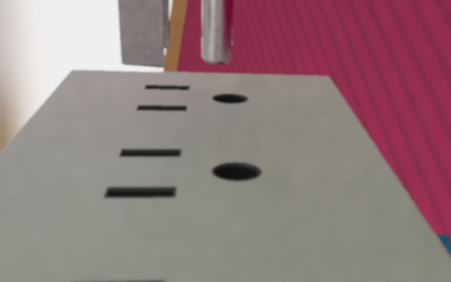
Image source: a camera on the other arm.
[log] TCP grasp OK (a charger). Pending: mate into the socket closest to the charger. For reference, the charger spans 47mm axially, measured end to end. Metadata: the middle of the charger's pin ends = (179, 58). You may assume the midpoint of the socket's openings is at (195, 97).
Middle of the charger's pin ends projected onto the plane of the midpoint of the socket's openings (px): (181, 100)
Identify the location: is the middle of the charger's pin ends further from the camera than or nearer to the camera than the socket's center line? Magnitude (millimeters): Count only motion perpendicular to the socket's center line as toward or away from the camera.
Nearer, 1.6 mm
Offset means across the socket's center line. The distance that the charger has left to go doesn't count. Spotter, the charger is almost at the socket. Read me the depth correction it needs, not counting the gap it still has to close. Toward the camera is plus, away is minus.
-1.6 mm
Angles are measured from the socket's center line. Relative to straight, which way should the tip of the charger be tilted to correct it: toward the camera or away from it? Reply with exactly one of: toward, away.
toward
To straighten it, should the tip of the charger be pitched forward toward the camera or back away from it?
The tip should be pitched forward toward the camera.
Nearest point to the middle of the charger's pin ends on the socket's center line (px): (194, 56)
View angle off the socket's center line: 75°
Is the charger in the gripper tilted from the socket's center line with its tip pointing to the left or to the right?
Left
